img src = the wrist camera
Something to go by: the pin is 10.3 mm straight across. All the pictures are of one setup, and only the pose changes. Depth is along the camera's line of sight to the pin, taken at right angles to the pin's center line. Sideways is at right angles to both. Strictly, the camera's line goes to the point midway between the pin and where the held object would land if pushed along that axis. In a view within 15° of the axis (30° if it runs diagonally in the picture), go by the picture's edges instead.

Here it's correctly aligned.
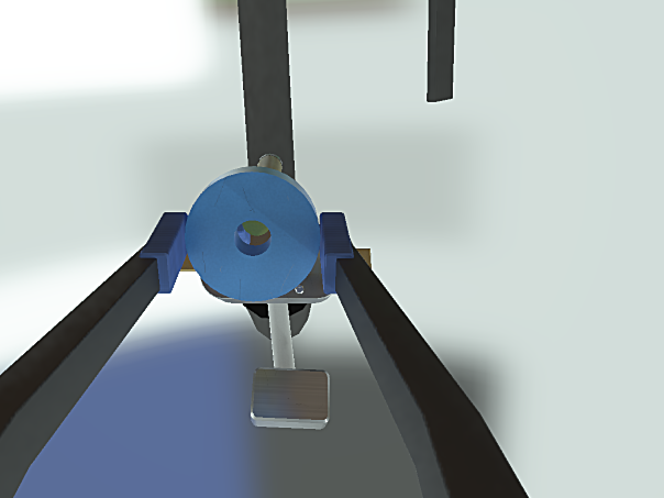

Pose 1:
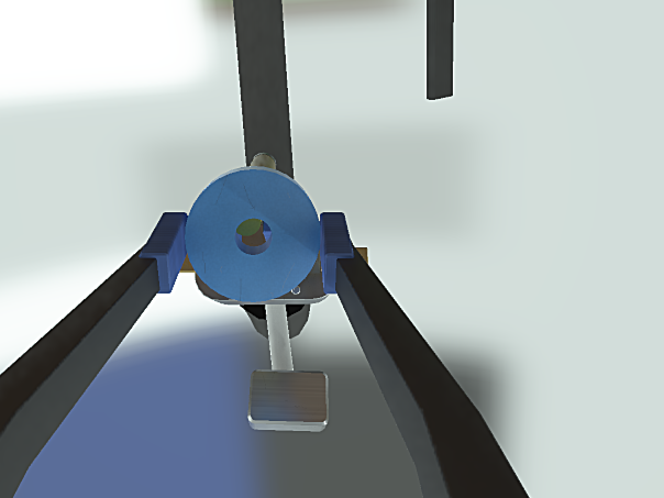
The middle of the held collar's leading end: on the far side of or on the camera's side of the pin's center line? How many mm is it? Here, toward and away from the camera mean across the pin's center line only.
far side, 1 mm
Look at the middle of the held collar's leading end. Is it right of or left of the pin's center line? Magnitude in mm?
right, 3 mm
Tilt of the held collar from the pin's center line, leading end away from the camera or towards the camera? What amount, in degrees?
away, 5°
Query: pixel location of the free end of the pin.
x=245, y=221
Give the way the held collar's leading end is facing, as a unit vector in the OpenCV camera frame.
[-0.06, -0.10, 0.99]

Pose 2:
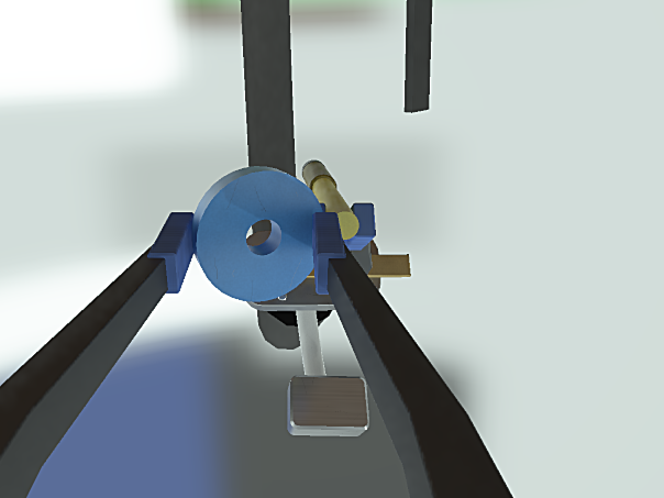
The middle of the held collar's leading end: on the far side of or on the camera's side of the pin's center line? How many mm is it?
camera's side, 9 mm
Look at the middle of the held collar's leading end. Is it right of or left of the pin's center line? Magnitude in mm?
left, 30 mm
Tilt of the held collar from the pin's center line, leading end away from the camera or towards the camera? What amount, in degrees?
towards, 5°
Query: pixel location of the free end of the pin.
x=344, y=225
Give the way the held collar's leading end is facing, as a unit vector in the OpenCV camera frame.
[-0.37, -0.15, 0.92]

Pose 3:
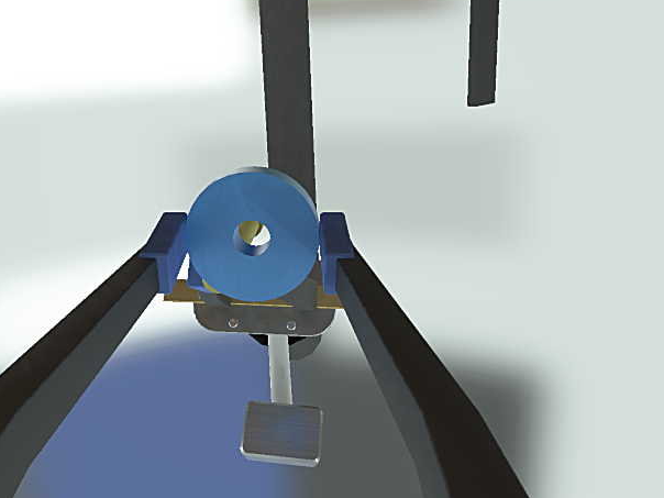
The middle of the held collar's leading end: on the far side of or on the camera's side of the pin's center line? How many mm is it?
camera's side, 23 mm
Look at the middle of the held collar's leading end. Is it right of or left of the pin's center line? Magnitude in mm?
right, 3 mm
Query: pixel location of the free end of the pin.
x=216, y=279
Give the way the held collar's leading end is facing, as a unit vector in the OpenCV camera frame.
[0.06, -0.18, 0.98]

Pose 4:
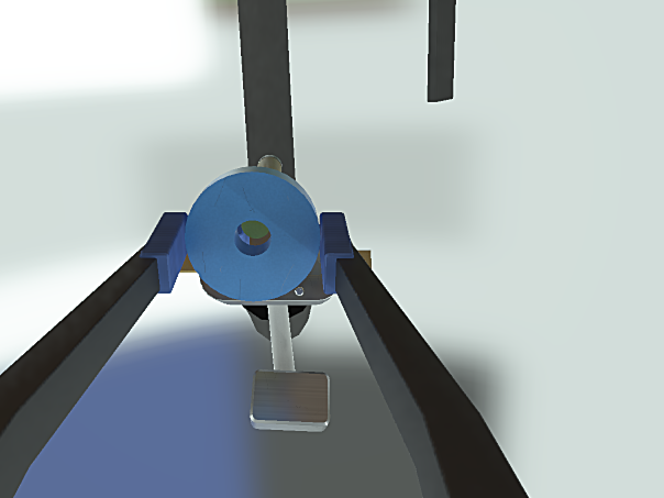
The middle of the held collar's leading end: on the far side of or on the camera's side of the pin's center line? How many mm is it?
0 mm
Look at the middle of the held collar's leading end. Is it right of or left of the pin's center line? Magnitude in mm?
0 mm
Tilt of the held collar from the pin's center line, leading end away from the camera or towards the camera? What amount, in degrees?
0°
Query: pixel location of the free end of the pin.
x=255, y=224
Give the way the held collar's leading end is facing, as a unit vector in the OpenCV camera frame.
[0.00, -0.18, 0.98]

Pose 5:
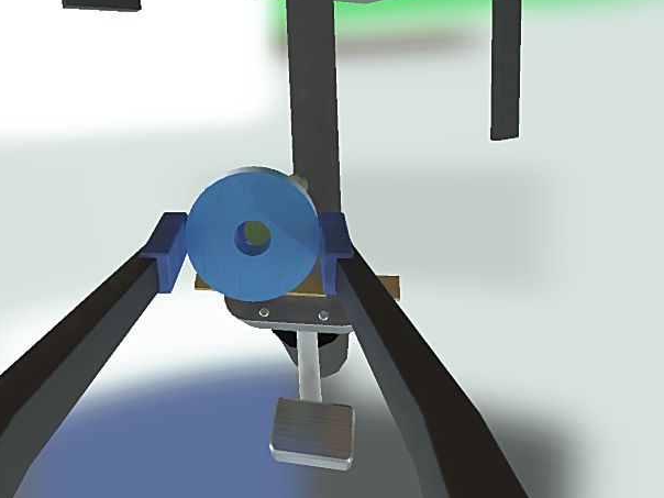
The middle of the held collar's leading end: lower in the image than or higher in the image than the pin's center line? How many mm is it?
higher, 2 mm
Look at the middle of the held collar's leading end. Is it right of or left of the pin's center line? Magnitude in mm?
0 mm
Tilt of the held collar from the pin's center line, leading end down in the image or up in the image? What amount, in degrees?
up, 5°
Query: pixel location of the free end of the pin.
x=258, y=231
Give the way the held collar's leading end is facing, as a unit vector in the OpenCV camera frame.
[0.00, -0.18, 0.98]

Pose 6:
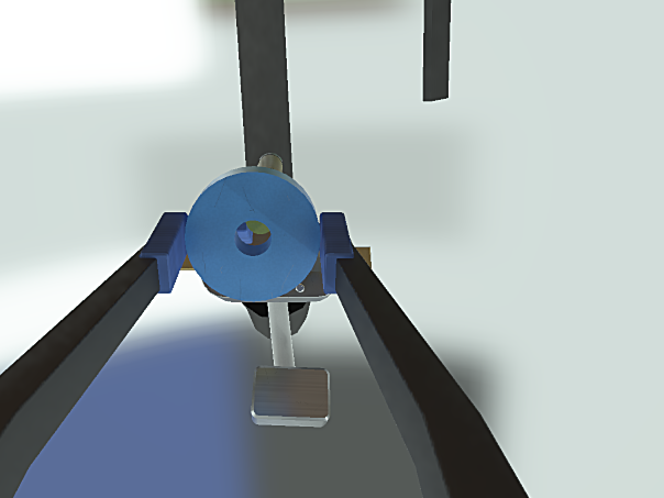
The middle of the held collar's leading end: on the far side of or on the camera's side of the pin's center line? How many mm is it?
0 mm
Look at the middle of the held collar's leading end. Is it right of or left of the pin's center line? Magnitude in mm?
left, 1 mm
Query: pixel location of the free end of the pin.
x=260, y=220
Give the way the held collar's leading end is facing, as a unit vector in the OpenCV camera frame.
[-0.03, -0.18, 0.98]

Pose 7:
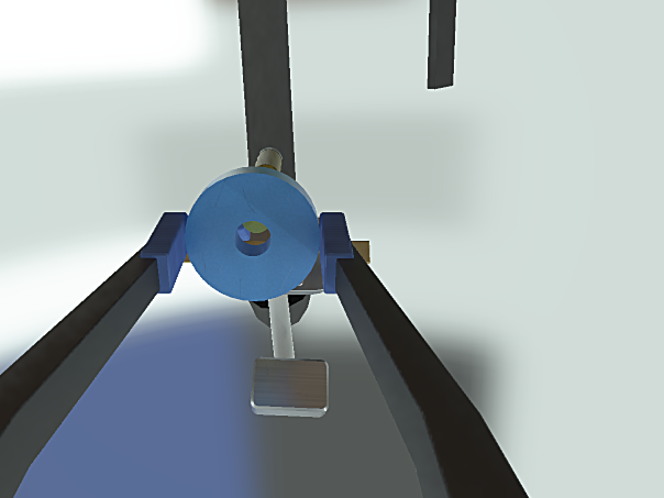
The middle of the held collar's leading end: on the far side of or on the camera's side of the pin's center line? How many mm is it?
0 mm
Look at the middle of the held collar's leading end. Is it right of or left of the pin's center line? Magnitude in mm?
0 mm
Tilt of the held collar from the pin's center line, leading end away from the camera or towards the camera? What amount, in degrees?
0°
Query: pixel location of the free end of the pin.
x=256, y=219
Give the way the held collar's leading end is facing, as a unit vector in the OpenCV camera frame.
[0.00, -0.20, 0.98]
